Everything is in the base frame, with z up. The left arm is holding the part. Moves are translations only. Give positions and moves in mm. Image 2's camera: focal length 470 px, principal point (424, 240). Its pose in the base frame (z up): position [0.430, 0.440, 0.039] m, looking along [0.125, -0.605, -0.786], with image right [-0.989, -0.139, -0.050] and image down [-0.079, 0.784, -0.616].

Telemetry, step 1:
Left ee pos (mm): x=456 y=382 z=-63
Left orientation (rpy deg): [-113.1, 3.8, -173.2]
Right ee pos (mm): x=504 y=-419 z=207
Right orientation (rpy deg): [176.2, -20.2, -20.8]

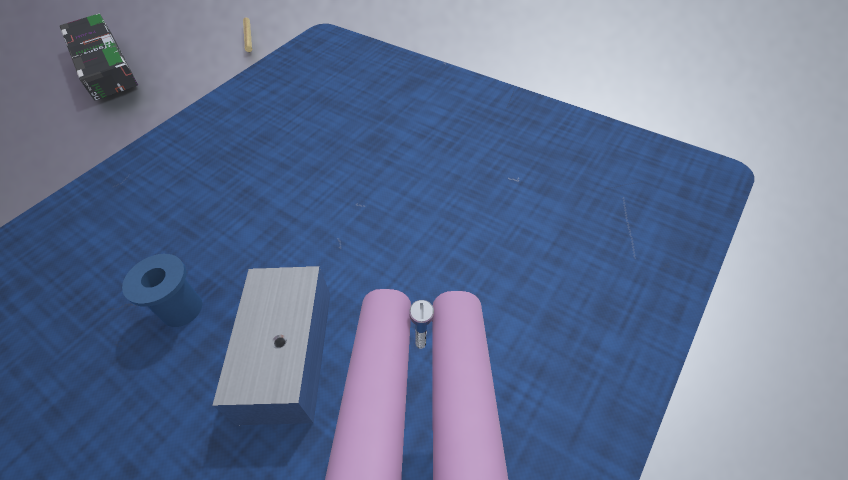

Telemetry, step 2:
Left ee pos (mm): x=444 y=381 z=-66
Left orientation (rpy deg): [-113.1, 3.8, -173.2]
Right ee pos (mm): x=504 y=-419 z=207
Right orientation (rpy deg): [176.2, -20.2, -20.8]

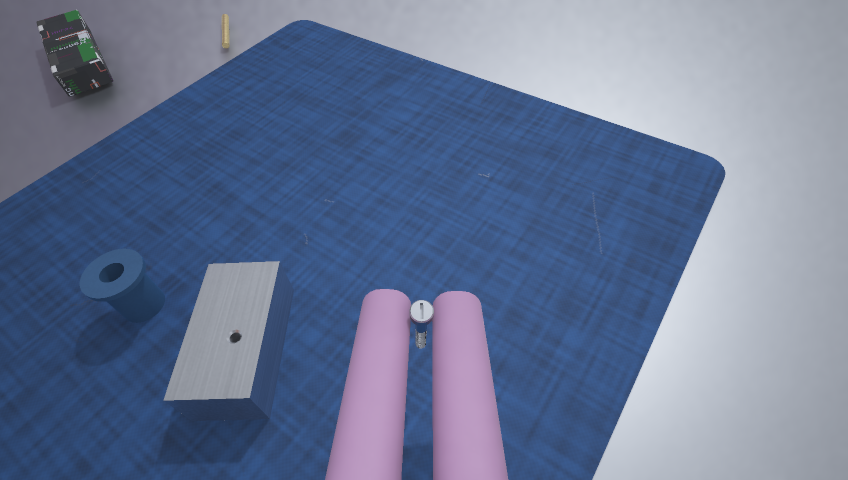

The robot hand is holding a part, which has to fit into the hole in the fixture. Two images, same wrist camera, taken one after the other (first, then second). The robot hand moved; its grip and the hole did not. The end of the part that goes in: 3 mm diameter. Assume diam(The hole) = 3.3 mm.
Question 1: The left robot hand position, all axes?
x=444 y=381 z=-66
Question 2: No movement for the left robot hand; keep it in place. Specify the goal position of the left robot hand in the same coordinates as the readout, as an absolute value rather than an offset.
x=444 y=381 z=-66
